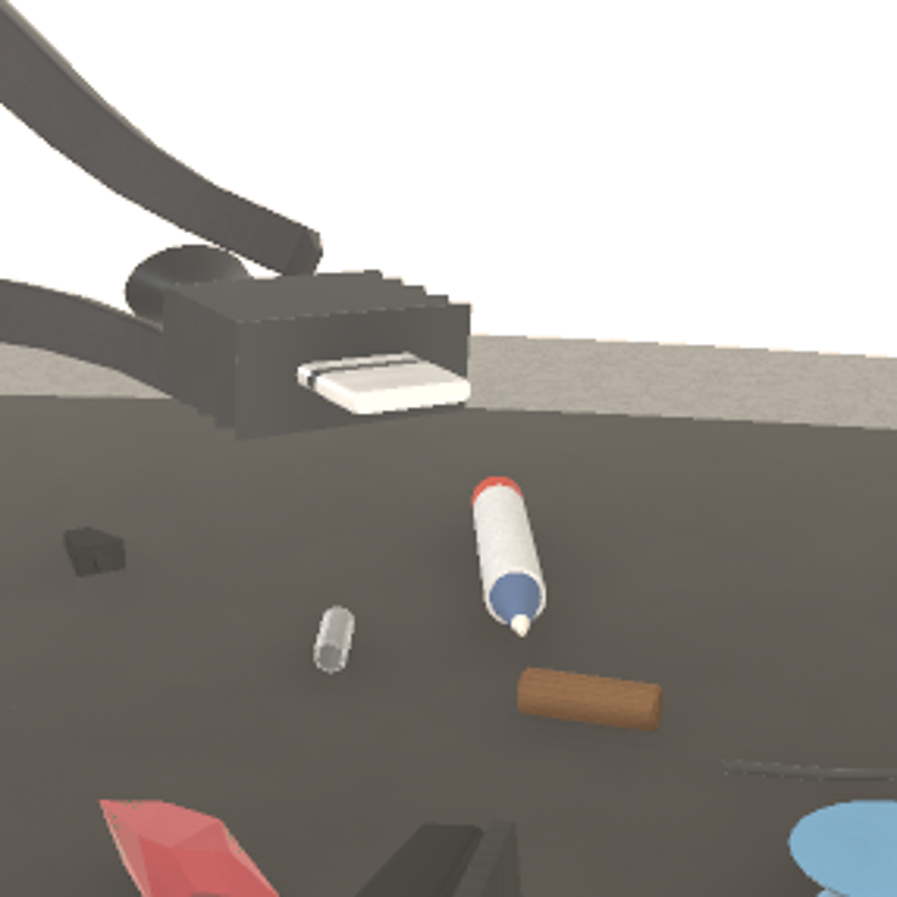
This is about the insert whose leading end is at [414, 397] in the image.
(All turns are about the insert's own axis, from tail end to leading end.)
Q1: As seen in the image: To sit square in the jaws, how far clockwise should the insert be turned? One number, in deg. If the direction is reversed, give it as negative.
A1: 24.5
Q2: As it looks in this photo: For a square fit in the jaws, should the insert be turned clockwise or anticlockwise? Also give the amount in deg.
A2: 24.5 degrees clockwise
